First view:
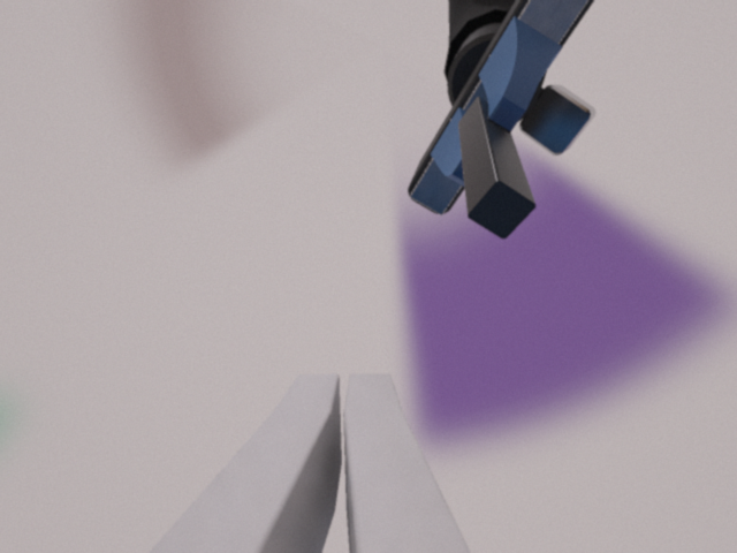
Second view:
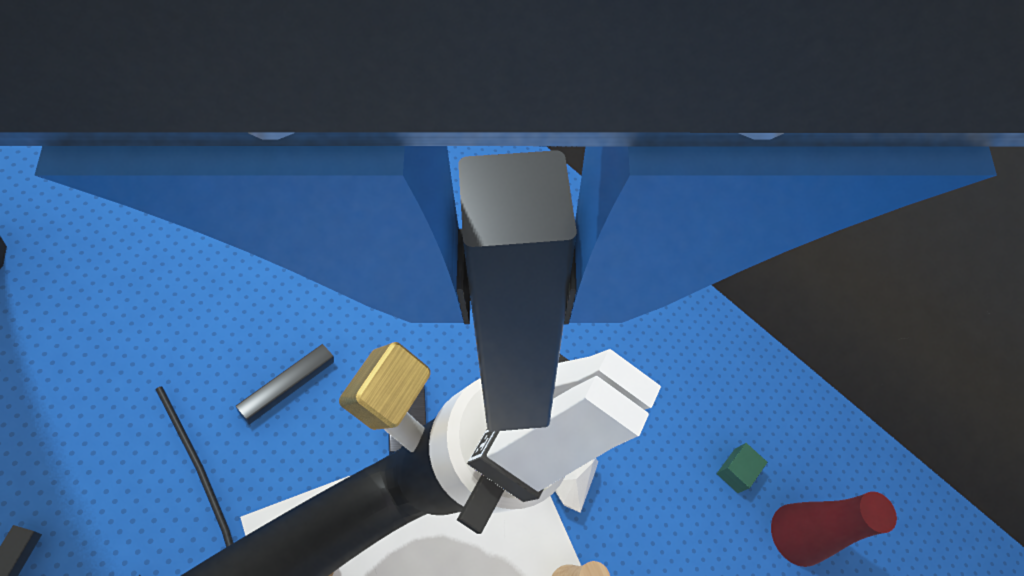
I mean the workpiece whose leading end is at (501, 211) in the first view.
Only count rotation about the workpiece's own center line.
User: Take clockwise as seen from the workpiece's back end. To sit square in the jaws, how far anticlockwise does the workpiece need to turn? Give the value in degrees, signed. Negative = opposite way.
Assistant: -4.9
